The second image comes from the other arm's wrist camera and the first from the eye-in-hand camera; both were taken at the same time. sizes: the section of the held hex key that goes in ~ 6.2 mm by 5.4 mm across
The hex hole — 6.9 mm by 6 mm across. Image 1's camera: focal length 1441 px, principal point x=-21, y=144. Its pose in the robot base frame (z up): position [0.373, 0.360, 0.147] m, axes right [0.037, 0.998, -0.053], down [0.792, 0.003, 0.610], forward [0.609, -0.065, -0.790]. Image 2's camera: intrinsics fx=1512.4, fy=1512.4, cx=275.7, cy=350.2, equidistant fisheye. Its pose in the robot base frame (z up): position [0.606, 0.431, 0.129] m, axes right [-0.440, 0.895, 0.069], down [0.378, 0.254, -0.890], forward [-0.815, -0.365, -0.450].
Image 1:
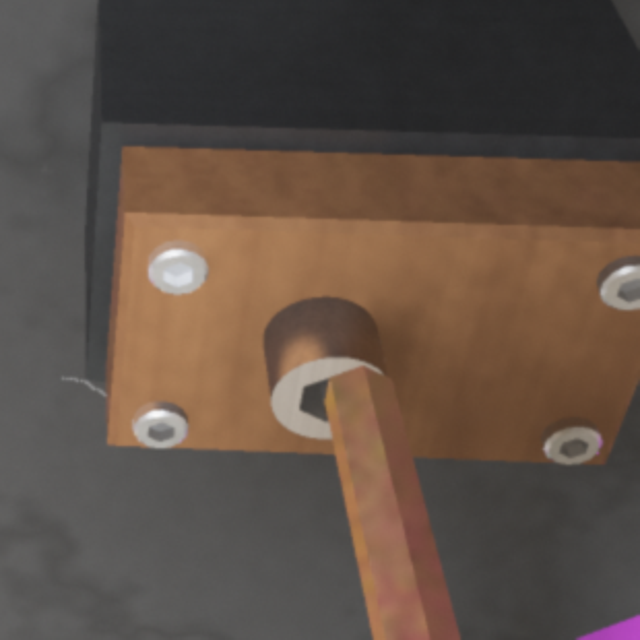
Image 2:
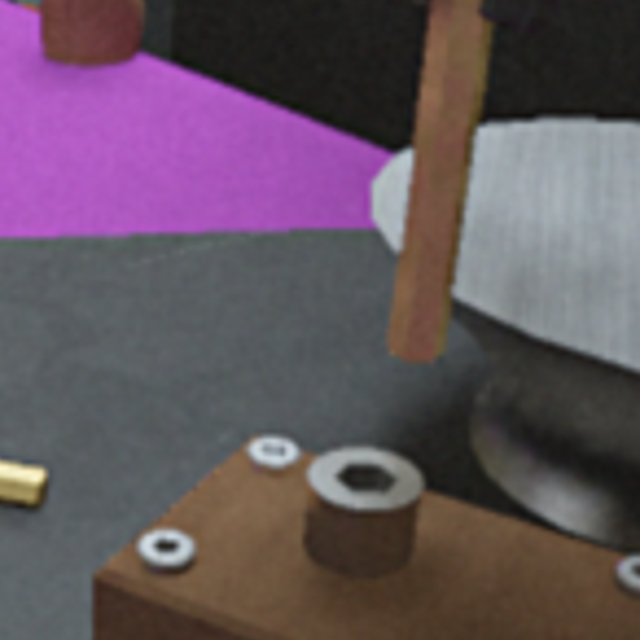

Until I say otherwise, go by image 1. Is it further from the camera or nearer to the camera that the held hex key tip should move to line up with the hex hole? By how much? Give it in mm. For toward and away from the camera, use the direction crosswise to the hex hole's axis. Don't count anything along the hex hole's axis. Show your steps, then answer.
Image 1: tip at x=357, y=387, hex hole at x=331, y=399
Image 2: tip at x=415, y=352, hex hole at x=366, y=478
Let g be the gap along the axis, d the offset away from image 1's camera, and s the offset to the right in image 1
s ≈ 2.5 mm
In image 1 it looks -0.7 mm out along the axis: 0.75 g + 0.67 d - 0.01 s = -0.7
In image 2 it looks 13.8 mm out along the axis: 0.86 g - 0.52 d - 0.05 s = 13.8
Solving: g = 9.3 mm, d = -11.4 mm
Answer: 11.4 mm further
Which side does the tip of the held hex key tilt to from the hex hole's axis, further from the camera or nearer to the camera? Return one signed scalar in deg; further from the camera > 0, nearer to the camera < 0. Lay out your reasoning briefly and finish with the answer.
If it were straight, the held hex key would be seen about 48° from end-on
It's seen about 45° from end-on
Its tail end leans 48 - 45 = 3° nearer to the camera, so its tip points further from the camera
Answer: 3
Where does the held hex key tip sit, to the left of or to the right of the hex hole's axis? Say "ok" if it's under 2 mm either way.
Right
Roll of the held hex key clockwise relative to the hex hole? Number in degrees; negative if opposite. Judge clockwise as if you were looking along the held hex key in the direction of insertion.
0
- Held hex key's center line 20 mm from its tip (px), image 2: x=440, y=172
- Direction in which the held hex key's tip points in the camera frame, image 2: [-0.10, 0.91, 0.41]
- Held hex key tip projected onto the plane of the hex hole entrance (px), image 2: x=405, y=429
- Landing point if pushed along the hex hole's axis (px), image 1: x=342, y=313
